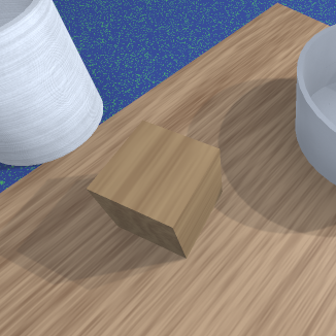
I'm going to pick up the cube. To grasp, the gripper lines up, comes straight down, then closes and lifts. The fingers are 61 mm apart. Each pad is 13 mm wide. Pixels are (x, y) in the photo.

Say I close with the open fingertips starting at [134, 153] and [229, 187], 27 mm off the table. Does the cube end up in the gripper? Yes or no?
Yes
